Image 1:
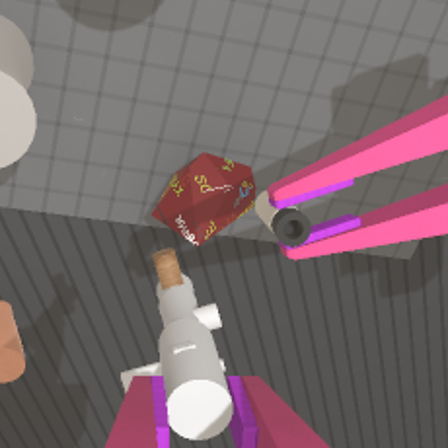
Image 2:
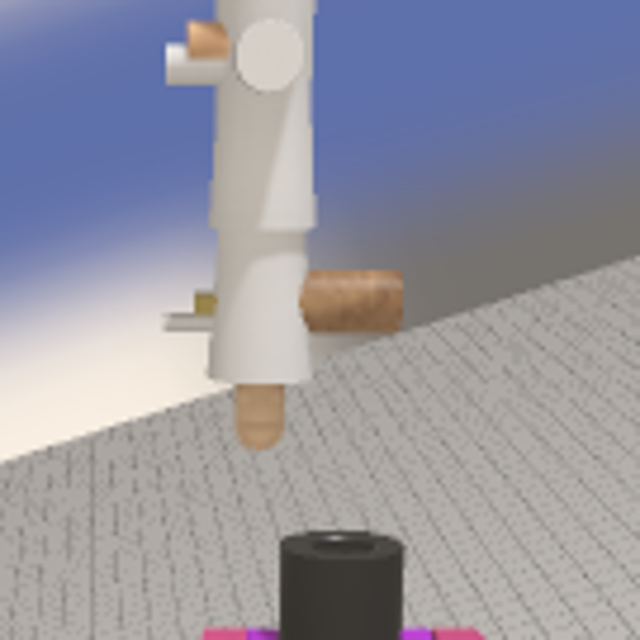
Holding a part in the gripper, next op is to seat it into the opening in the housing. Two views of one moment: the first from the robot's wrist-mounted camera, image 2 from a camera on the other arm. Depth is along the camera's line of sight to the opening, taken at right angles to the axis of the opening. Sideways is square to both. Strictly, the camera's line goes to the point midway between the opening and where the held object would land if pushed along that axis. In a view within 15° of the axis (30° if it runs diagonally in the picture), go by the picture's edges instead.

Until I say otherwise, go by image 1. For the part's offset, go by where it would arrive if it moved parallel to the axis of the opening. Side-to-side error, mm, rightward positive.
-34 mm

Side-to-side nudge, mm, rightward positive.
34 mm

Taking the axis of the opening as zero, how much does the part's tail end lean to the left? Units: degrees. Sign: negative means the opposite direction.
0.0
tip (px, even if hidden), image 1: x=173, y=283
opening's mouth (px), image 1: x=293, y=229
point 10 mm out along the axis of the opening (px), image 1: x=301, y=238
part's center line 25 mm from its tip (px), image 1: x=179, y=312
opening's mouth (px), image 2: x=342, y=544
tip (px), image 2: x=259, y=446
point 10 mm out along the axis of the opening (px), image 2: x=345, y=410
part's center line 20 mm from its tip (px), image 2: x=262, y=224
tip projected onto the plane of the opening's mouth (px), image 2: x=258, y=454
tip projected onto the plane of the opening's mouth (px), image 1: x=173, y=282

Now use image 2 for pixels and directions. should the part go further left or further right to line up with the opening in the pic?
further right
